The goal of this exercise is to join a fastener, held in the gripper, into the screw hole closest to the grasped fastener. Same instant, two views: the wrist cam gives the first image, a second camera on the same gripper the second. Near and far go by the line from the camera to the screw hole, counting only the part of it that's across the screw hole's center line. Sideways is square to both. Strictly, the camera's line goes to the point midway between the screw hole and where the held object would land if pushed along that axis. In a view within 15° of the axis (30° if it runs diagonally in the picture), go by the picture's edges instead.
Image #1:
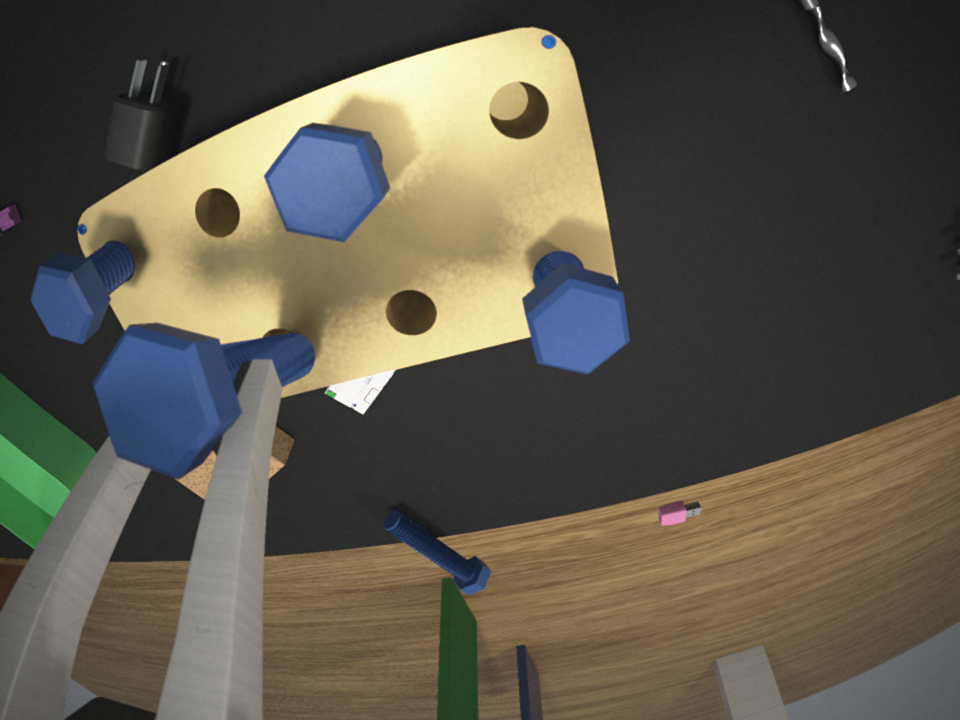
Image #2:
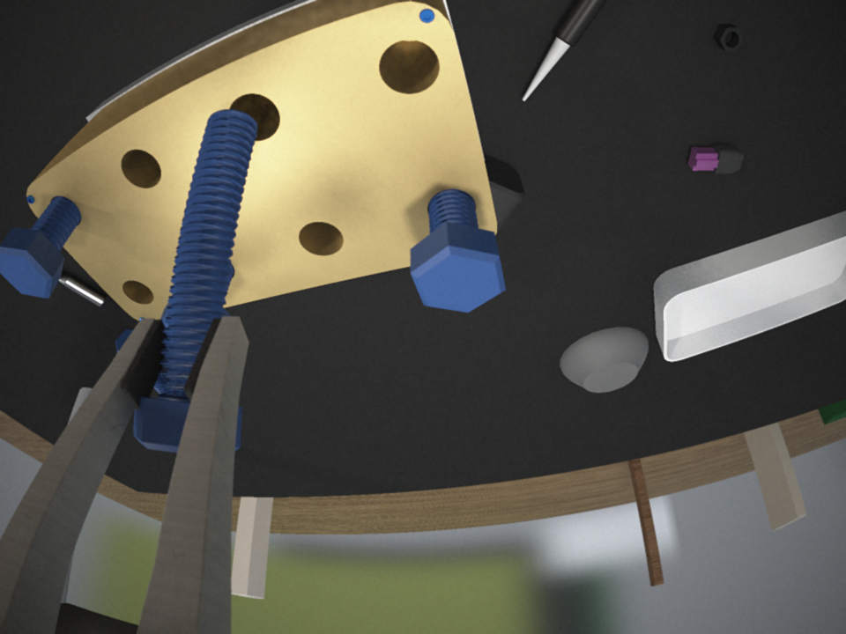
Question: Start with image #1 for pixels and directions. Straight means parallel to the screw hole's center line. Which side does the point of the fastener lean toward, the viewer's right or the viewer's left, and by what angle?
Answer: The viewer's right, 13°
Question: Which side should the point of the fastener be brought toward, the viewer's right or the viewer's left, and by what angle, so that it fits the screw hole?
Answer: The viewer's left, 13°
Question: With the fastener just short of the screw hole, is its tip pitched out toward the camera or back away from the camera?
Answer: Back away from the camera
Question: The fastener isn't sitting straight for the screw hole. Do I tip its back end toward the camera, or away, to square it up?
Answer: Away
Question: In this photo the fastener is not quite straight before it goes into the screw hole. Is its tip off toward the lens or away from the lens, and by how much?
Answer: Away from the lens, 24°
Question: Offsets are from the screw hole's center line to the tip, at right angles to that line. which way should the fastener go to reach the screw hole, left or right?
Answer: left
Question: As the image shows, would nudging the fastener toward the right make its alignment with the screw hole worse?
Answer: Yes
